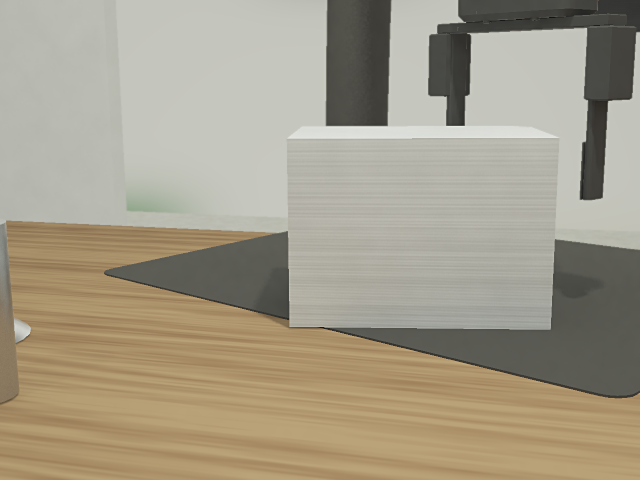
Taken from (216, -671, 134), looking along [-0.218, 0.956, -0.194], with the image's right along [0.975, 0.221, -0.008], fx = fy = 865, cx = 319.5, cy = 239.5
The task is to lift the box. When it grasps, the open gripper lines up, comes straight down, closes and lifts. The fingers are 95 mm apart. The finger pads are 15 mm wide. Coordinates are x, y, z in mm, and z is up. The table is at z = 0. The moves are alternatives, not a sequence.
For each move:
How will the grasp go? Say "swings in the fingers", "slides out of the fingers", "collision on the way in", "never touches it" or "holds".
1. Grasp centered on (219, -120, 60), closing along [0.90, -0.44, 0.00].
never touches it
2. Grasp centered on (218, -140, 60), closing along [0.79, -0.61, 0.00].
slides out of the fingers
